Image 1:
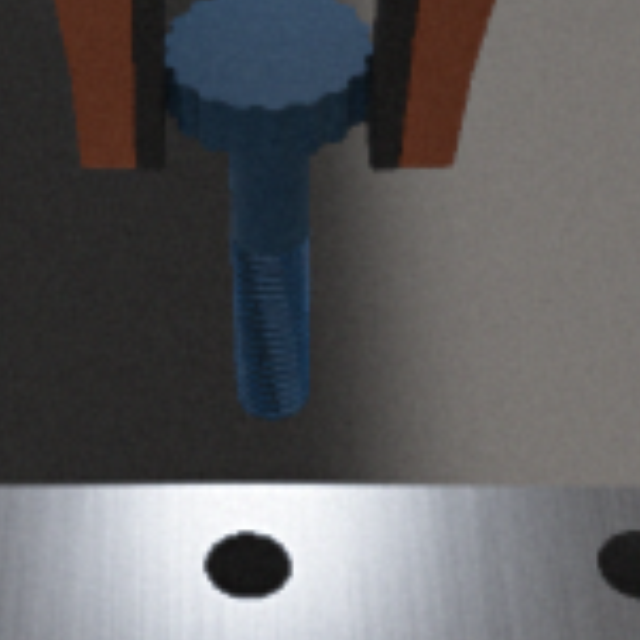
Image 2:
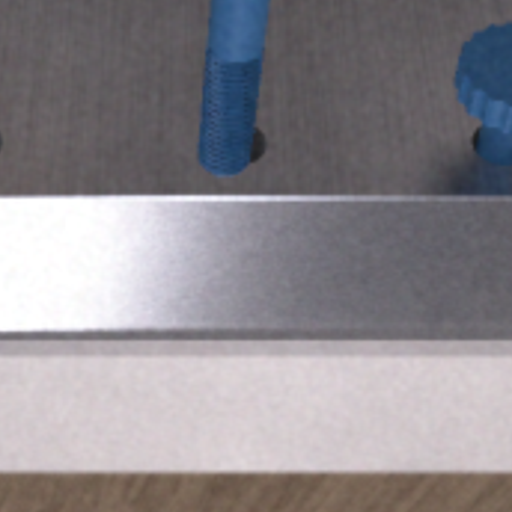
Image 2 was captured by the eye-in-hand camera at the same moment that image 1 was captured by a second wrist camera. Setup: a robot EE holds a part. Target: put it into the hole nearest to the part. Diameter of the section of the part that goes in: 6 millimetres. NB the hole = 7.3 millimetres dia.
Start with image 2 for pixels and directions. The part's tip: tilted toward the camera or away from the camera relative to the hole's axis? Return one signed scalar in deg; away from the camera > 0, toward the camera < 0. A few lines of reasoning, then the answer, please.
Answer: If it were straight, the part would be seen about 42° from end-on
It's seen about 42° from end-on
Its tail end leans 42 - 42 = 0°
Final answer: 0
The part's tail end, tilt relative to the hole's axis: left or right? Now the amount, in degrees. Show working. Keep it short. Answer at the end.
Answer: Tip at (223,157)
20 mm back along its center line: (237,25)
If it were straight, that would be at (228,23)
The difference has a component of 9.6 px right
At about 10.01 px/mm, that's 9.6 / 10.01 = 1.0 mm
Its tail end leans asin(1.0 / 20) = 3° that way, so its tip points left
Final answer: Right, 3 deg
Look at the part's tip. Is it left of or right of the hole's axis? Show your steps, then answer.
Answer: Tip at (223,157), hole at (237,143)
Gap along the axis ≈ 8.9 mm
Pushed straight in, it lands at (222,209)
Its miss has a component of 12.6 px left
Scale that way ≈ 8.43 px/mm
Offset = 12.6 / 8.43 = 1.5 mm
Final answer: Left
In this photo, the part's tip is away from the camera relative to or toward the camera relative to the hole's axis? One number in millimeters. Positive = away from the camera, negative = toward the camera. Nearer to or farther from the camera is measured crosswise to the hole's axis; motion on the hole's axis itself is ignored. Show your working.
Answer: Image 2: tip at (223,157), hole at (237,143)
Image 1: tip at (273,396), hole at (248,565)
Let g be the gap along the axis, d the offset away from image 2's camera, and s the offset to the right in image 2
s ≈ -1.5 mm
In image 2 it looks -1.7 mm out along the axis: 0.68 g + 0.73 d = -1.7
In image 1 it looks 13.9 mm out along the axis: 0.62 g - 0.79 d - 0.01 s = 13.9
Solving: g = 8.9 mm, d = -10.6 mm
Final answer: -10.6
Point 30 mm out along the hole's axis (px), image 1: (260,298)
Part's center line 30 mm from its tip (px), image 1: (268,95)
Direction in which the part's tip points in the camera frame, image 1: [0.05, 0.65, 0.76]
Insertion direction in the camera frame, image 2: [0.00, 0.64, 0.77]
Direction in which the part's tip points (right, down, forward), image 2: [-0.05, 0.62, 0.78]
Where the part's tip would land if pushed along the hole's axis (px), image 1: (269,468)
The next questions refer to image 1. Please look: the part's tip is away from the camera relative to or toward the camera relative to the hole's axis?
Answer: Away
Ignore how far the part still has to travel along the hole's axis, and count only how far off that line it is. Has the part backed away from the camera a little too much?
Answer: Yes
